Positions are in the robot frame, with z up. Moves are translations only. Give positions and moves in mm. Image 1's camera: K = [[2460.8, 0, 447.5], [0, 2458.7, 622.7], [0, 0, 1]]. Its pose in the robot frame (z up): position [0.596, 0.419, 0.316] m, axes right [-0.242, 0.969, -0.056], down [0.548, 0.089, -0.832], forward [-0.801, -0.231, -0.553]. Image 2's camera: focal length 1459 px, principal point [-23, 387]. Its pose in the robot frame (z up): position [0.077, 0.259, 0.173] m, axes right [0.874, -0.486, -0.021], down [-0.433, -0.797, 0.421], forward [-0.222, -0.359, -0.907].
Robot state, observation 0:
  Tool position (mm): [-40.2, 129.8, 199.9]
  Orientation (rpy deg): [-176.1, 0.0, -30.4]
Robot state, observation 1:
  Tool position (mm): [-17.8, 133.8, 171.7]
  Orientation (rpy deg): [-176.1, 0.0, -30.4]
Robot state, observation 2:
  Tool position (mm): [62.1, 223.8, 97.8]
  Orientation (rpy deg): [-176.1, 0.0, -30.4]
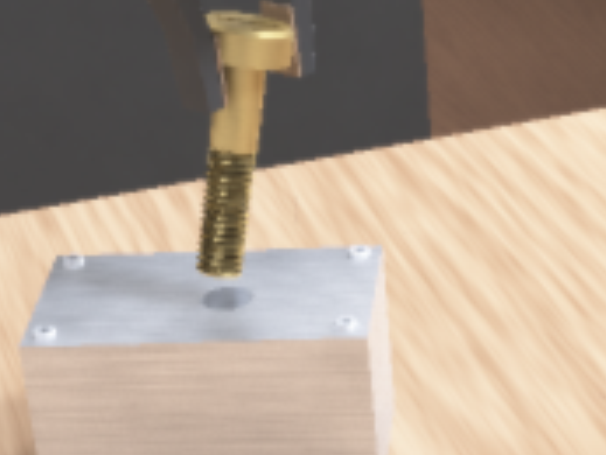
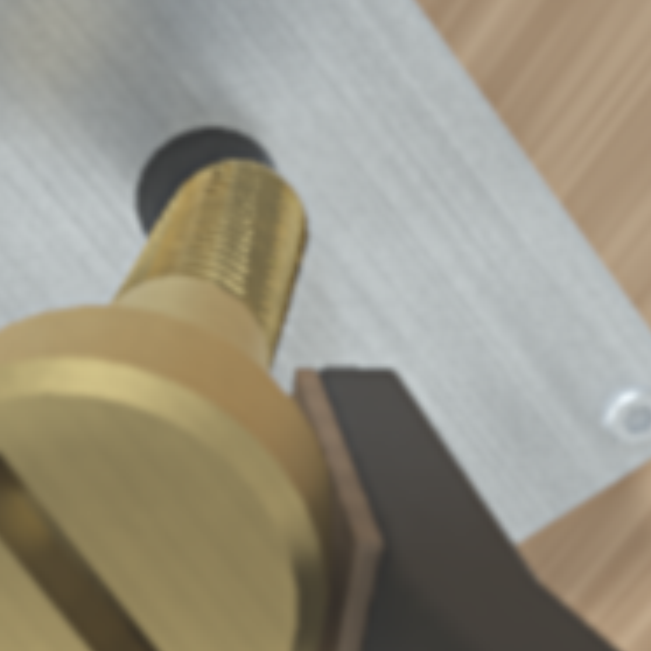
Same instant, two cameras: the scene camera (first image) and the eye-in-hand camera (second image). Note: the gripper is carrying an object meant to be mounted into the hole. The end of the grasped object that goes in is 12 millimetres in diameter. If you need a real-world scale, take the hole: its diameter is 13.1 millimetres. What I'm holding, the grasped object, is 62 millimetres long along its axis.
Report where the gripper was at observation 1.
[-17.8, 133.8, 171.7]

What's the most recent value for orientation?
[-176.1, 0.0, -30.4]
